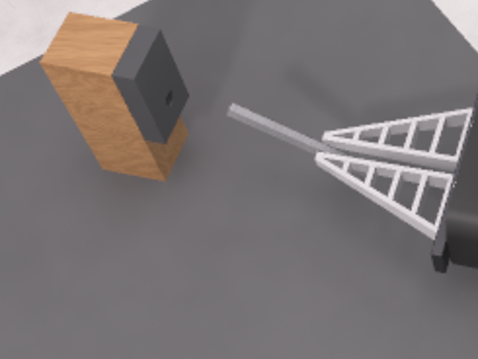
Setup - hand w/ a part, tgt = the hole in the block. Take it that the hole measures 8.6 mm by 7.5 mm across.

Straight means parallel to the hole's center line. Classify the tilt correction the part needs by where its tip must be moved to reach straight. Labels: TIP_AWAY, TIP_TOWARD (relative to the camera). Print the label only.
TIP_AWAY
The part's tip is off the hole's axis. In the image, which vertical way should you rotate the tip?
Down
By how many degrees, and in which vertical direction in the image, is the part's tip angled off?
13.9° up
